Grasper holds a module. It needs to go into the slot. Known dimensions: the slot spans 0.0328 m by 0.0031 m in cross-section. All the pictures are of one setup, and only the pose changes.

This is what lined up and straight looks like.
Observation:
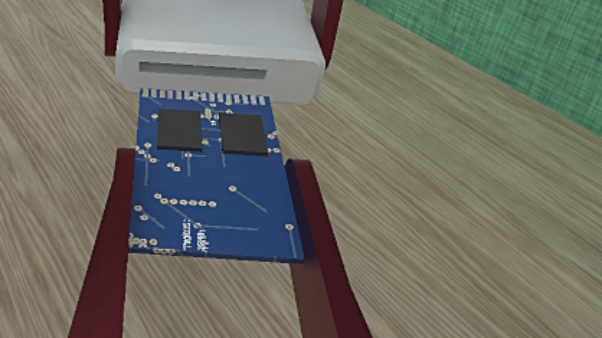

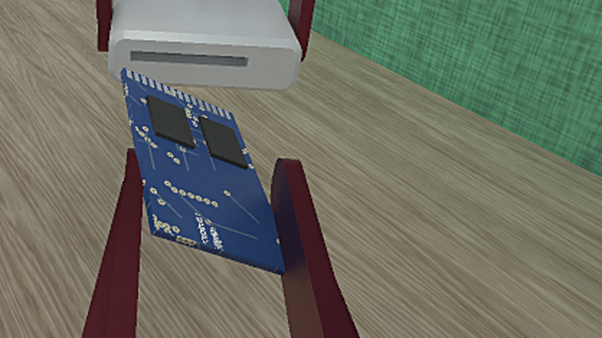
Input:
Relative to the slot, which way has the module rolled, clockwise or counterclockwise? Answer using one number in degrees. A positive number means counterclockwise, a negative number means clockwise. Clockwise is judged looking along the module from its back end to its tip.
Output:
-26
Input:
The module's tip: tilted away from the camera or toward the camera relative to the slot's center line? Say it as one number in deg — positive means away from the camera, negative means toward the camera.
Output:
-6
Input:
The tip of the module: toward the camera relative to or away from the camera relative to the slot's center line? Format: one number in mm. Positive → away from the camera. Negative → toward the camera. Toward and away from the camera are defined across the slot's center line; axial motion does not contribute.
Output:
-3.3
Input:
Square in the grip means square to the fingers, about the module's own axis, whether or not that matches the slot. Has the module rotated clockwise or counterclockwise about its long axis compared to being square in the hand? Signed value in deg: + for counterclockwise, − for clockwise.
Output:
-27
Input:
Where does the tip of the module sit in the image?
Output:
[177, 93]
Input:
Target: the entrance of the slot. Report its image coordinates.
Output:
[189, 59]
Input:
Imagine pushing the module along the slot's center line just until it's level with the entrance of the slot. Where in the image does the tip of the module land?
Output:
[174, 49]
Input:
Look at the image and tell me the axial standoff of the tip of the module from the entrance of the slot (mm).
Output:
25.4 mm

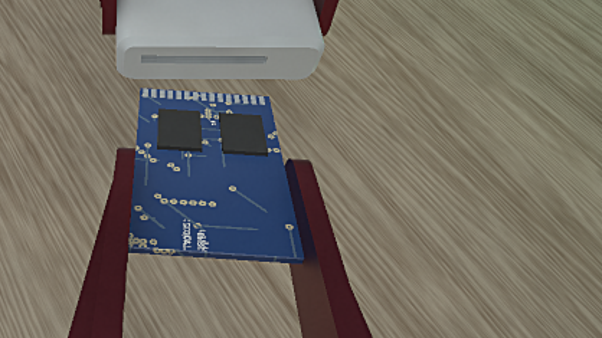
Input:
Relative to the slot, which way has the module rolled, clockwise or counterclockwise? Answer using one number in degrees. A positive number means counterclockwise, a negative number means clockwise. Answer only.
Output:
0
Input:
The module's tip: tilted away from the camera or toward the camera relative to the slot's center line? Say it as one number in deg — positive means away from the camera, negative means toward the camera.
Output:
+20
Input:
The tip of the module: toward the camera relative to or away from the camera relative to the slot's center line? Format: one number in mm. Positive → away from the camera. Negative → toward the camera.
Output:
-3.1
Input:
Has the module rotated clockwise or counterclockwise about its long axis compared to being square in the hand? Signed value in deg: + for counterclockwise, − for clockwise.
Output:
0
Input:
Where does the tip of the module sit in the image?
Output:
[204, 94]
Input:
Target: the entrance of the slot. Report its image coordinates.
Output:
[204, 59]
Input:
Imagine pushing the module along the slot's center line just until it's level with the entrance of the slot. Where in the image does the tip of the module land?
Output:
[199, 52]
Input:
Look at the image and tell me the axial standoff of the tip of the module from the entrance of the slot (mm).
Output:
13.6 mm

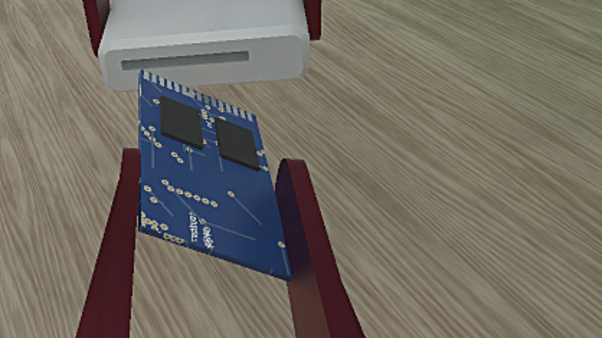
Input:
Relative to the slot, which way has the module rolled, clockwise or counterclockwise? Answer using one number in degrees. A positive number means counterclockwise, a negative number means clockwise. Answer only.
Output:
-34
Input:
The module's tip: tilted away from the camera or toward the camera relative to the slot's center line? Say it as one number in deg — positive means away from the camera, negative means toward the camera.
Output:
+3
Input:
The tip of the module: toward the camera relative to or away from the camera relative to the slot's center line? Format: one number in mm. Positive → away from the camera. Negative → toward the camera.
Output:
+1.8
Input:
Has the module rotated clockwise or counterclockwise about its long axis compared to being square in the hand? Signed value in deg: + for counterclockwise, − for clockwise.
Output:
-22
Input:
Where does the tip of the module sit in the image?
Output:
[198, 94]
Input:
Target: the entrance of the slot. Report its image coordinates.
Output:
[184, 60]
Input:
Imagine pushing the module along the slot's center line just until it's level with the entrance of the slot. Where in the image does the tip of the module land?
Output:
[199, 67]
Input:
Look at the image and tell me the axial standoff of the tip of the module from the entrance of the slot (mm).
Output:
11.8 mm

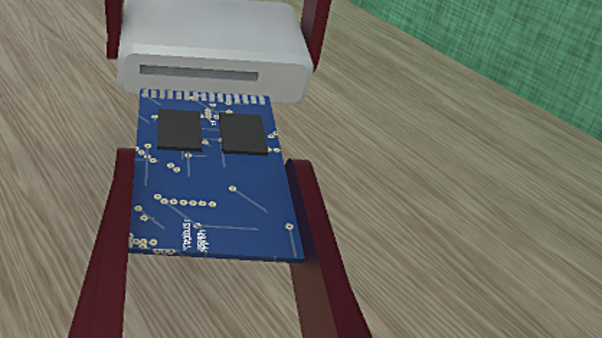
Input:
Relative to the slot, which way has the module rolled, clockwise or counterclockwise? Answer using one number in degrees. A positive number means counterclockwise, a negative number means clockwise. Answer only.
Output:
0
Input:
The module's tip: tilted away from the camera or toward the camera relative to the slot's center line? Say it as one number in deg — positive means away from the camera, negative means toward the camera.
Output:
0
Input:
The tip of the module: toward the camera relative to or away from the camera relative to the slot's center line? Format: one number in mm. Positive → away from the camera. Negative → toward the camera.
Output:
-6.7
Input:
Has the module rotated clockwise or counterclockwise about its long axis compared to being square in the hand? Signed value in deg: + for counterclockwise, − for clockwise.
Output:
0
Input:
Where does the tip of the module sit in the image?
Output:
[204, 94]
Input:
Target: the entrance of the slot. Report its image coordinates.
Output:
[198, 73]
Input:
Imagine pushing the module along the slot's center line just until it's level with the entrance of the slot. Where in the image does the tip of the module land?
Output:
[200, 51]
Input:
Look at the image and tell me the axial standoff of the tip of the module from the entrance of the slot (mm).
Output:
21.3 mm

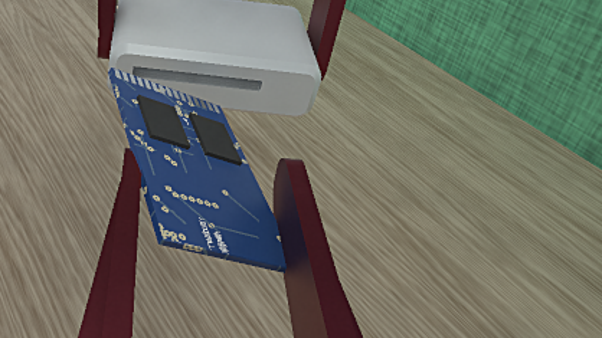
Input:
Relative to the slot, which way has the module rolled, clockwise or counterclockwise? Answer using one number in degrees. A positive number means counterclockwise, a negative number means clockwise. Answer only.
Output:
-23
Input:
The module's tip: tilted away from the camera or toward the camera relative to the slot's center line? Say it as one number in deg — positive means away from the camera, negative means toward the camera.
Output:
-4
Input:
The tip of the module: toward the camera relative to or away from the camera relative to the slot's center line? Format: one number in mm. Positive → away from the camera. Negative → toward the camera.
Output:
-2.3
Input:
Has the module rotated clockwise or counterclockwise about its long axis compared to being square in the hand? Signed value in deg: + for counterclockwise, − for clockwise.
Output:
-26
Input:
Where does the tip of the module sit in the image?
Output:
[166, 89]
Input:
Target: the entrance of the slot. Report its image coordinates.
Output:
[197, 78]
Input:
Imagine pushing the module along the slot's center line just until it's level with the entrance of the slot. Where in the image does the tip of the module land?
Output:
[166, 71]
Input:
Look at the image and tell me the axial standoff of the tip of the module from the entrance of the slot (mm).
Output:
8.1 mm

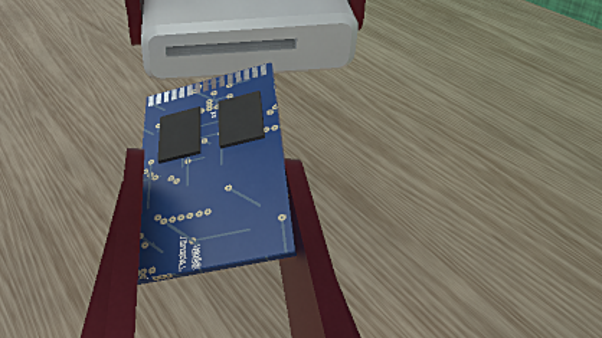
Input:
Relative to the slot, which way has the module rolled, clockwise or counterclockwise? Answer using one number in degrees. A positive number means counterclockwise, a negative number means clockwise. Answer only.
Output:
+17
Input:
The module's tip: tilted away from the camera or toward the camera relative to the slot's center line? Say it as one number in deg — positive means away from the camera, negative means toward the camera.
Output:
-6
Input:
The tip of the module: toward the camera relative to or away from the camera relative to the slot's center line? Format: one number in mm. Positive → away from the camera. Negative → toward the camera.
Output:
+1.4
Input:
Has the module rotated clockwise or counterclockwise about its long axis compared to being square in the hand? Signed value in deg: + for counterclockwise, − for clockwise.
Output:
+26
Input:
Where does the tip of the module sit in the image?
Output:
[208, 82]
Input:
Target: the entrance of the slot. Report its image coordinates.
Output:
[230, 47]
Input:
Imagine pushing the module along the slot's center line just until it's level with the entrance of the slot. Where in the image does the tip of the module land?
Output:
[205, 55]
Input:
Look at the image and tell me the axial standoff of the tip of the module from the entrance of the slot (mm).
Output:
12.1 mm

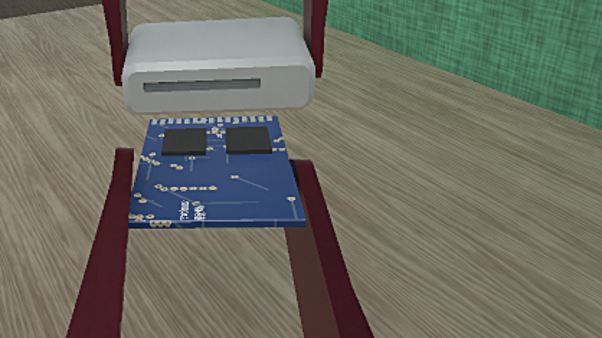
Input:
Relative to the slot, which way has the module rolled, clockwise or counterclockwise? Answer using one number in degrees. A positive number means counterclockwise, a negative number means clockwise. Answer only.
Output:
0
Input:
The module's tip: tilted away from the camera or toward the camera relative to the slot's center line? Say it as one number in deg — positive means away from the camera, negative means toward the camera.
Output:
+8
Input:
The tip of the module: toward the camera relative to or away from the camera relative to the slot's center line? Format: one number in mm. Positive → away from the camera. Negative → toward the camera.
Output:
-1.1
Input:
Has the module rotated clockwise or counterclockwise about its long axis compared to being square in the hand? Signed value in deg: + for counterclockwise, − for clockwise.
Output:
+7
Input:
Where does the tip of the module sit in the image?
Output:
[212, 120]
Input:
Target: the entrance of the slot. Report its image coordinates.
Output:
[201, 85]
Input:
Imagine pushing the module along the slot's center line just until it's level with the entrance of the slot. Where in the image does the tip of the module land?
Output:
[210, 81]
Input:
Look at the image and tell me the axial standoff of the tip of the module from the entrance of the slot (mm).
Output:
23.0 mm
